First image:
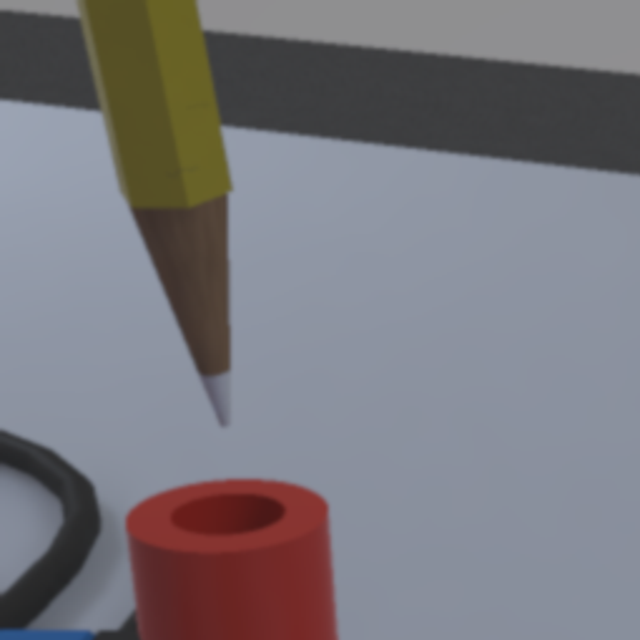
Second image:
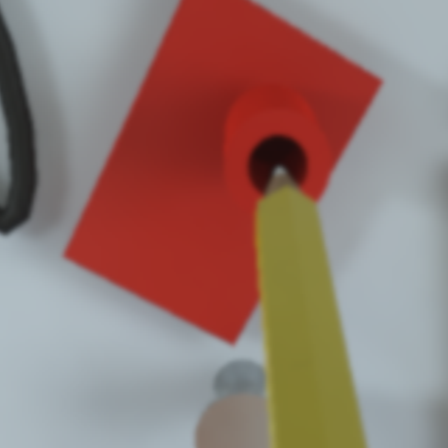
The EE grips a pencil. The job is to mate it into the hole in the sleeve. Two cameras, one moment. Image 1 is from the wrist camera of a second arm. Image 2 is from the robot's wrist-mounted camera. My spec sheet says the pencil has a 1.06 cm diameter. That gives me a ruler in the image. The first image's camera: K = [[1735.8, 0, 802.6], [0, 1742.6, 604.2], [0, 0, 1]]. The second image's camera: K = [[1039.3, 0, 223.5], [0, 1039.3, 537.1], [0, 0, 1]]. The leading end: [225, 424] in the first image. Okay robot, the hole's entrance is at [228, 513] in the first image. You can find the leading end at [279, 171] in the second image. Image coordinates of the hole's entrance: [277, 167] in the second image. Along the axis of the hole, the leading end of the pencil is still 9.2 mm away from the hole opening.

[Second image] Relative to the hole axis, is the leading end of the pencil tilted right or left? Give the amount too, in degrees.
0°
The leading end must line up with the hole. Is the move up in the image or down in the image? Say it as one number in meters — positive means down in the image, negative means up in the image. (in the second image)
0.0009
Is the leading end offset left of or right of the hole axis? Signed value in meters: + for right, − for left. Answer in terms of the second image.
-0.0001
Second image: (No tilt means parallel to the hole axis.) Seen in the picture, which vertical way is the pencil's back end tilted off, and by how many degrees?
Down, 8°
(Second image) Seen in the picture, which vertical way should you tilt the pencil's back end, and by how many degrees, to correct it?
Up, 8°
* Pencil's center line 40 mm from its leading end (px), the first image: [138, 10]
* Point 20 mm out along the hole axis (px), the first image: [209, 321]
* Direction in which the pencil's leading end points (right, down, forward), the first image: [0.02, 0.85, 0.53]
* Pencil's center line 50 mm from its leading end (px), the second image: [295, 287]
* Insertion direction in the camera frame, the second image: [0.01, -0.49, 0.87]
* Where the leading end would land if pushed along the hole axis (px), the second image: [277, 162]
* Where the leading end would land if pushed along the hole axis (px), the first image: [234, 511]
